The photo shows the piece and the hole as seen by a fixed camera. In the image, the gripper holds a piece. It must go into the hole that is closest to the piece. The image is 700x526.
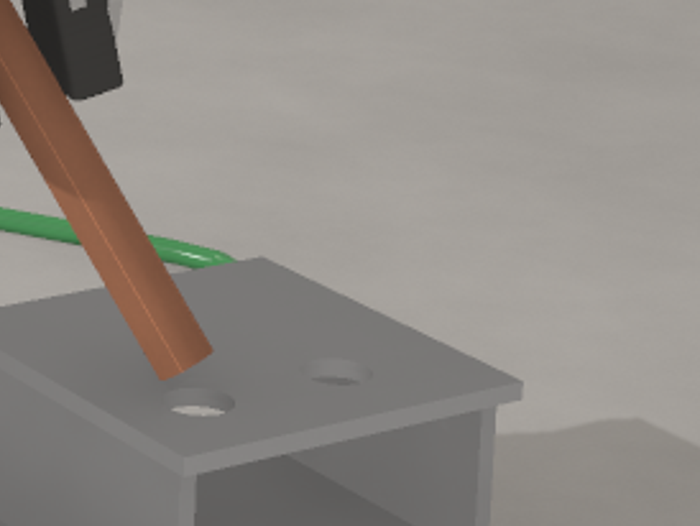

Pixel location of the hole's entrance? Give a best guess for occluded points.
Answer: (198, 401)

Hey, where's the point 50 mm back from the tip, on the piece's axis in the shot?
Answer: (23, 82)

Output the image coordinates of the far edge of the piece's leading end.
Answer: (190, 359)

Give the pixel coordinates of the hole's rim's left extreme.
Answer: (161, 399)

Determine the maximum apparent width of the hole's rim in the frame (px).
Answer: 75 px

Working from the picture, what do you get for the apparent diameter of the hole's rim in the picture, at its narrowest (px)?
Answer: 27 px

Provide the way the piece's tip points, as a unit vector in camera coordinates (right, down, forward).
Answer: [0.50, 0.86, -0.09]

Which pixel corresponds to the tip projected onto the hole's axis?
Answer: (199, 374)

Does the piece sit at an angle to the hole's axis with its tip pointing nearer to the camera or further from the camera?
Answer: Nearer

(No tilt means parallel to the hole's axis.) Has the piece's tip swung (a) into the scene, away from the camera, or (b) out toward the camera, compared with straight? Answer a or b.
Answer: b

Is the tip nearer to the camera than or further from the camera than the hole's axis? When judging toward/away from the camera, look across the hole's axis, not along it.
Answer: Further

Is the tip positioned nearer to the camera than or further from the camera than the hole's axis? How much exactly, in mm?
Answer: Further, 3.6 mm
